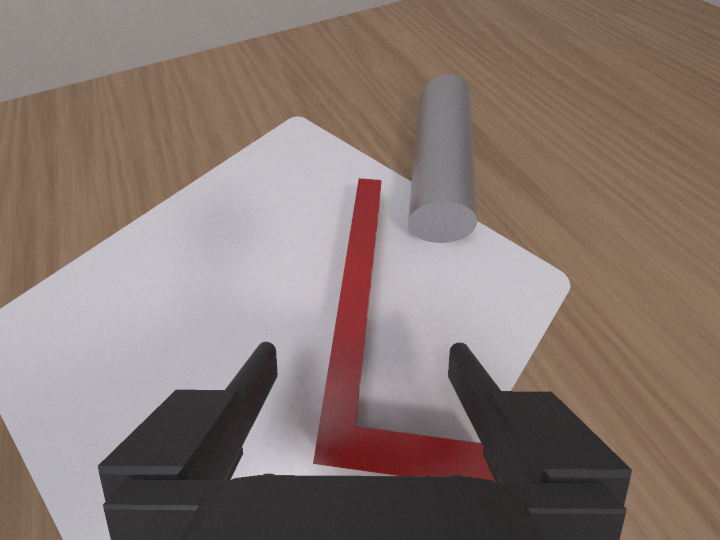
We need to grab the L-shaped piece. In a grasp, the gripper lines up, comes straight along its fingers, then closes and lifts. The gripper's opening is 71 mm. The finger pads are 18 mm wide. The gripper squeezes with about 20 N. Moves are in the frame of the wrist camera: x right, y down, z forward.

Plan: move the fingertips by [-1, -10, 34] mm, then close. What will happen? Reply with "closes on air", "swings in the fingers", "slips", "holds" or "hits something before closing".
holds

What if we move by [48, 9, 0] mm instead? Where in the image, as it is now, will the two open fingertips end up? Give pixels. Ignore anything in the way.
[393, 381] and [564, 382]

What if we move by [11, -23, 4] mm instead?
[304, 304] and [470, 304]
